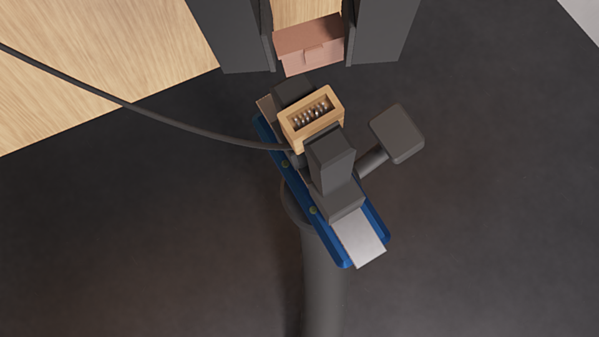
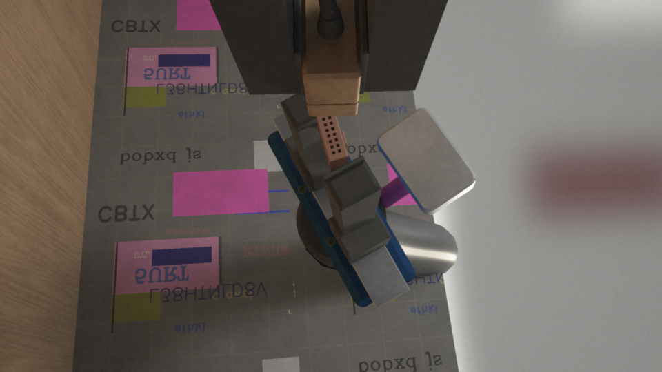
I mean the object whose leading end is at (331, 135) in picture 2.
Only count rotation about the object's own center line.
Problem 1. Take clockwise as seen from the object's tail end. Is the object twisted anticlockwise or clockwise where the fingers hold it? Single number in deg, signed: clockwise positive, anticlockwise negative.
-13
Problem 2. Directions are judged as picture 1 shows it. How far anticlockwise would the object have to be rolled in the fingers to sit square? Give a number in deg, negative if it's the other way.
-13
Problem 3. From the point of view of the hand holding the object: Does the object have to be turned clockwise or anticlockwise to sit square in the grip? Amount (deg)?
13° clockwise
